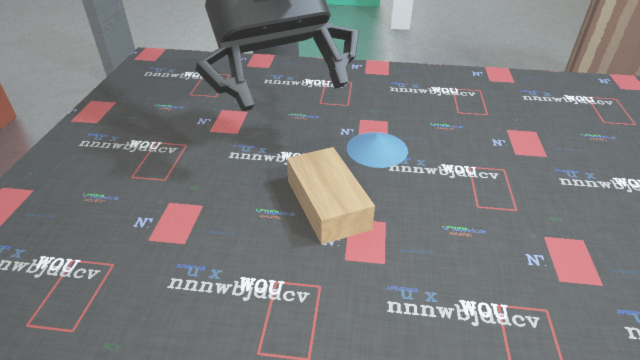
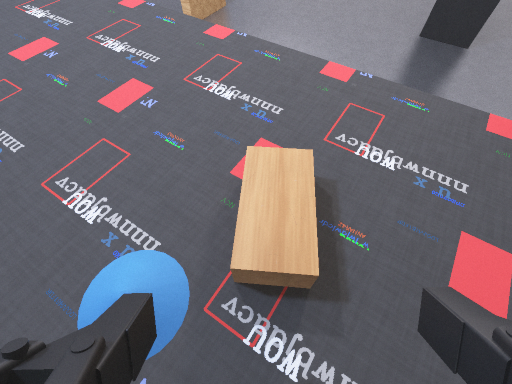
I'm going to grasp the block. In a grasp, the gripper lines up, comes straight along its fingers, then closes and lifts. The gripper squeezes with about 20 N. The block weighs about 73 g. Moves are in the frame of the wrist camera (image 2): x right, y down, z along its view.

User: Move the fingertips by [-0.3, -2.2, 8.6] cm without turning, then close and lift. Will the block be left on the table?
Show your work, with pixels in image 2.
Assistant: Open fingertips: [200, 218] and [331, 215]
Their height above the table: 1.6 cm
Way in: clear.
The fingers overlap it by 2.5 cm from their tips.
Width at the pads: 5.0 cm
Once gripped, the pads press on it about 5° from head-on.
Weight: about 73 g
Center of mass: [276, 211]
The pads can hold that.
Answer: No.

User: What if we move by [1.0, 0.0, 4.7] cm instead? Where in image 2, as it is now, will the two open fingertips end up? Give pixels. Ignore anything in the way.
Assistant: [211, 270] and [381, 267]
